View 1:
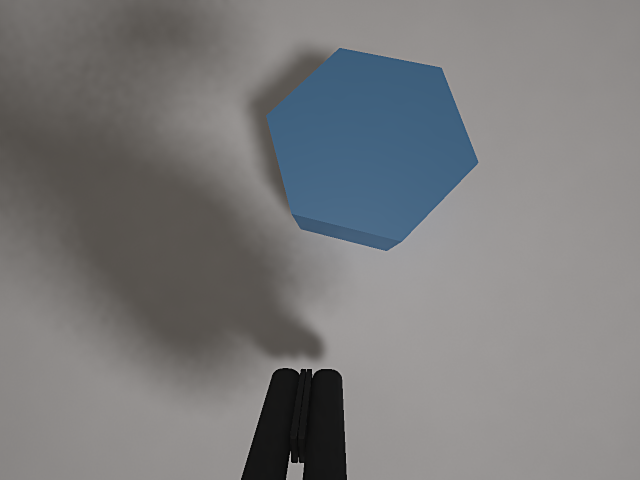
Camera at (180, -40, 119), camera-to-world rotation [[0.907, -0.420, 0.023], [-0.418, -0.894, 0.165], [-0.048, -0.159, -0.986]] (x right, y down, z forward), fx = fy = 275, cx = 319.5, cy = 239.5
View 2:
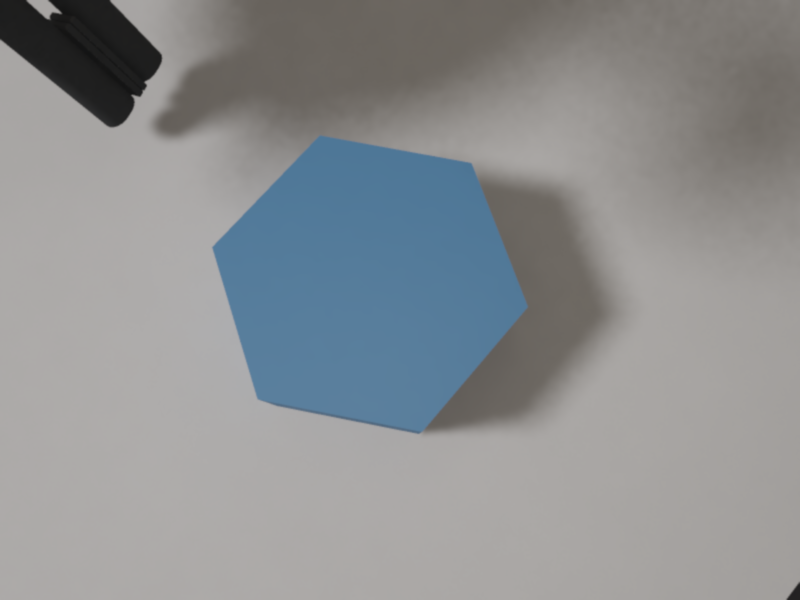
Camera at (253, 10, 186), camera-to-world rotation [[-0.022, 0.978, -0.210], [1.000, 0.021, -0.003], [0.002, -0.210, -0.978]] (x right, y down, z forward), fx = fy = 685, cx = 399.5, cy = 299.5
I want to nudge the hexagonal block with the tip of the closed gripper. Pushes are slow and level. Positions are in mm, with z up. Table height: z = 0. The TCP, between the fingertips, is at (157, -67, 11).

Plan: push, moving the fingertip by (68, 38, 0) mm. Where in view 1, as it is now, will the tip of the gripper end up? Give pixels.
(423, 211)

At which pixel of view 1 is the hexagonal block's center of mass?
(364, 155)

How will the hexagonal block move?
It slides, and turns counterclockwise by about 20° (seen from above).

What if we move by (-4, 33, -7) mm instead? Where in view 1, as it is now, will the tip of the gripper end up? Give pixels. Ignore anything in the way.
(267, 299)
